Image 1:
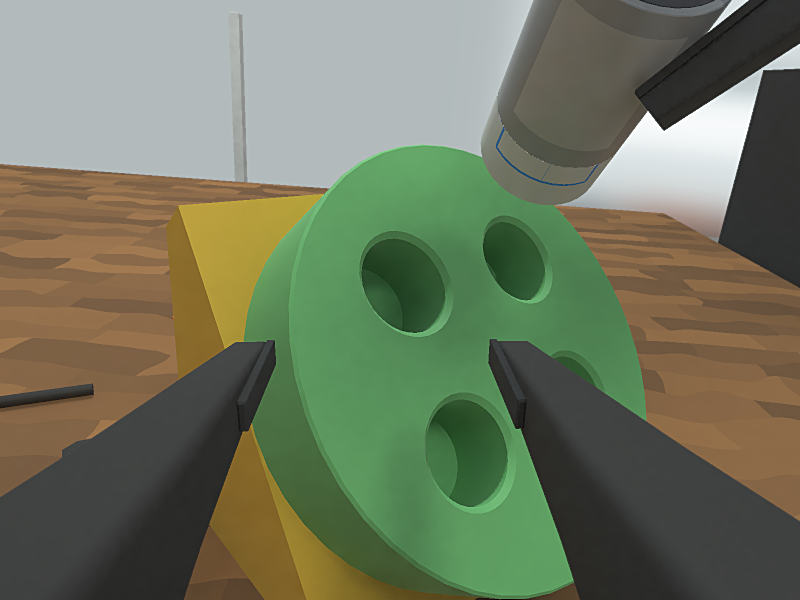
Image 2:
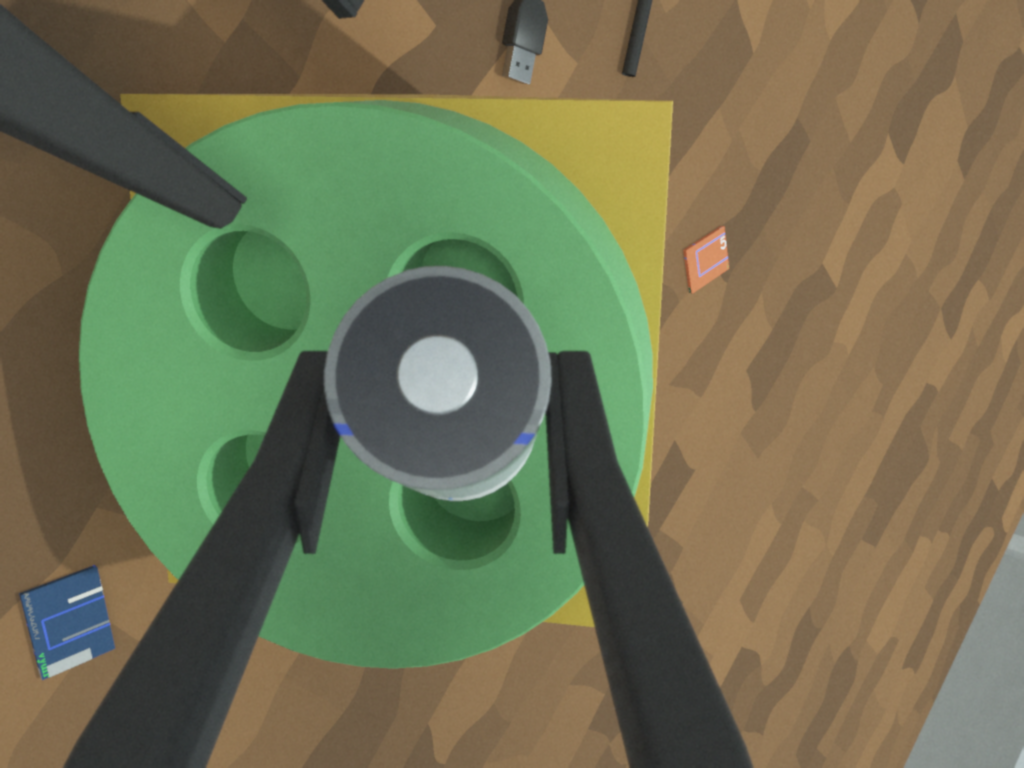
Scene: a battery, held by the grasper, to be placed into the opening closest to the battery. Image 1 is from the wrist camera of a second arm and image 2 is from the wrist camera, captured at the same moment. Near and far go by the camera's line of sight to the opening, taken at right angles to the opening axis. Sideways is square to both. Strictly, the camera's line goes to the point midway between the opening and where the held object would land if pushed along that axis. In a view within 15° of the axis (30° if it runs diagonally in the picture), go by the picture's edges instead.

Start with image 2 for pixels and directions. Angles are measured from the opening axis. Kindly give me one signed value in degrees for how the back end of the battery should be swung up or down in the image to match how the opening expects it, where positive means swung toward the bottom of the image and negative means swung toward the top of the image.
+25°

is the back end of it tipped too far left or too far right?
right

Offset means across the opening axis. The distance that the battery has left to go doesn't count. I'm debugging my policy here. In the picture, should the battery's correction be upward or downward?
Upward

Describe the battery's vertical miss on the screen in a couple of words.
Too far down

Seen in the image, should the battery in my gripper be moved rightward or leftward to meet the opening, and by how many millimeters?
Leftward, 14.0 mm
